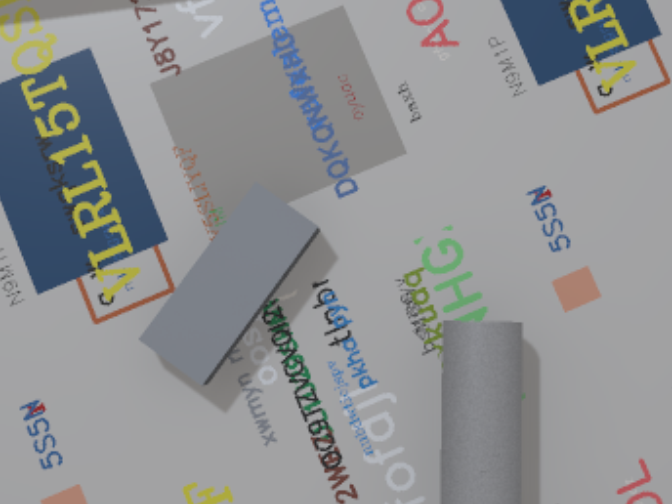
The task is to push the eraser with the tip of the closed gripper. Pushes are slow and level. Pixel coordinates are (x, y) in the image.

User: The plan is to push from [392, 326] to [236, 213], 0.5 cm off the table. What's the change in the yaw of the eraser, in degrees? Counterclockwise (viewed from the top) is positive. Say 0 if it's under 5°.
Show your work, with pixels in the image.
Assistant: In the image, it goes mostly left.
The center of mass is at [231, 283].
The push's line passes above the center of mass.
Pushing left, above the center of mass, turns it counterclockwise.
Answer: 39
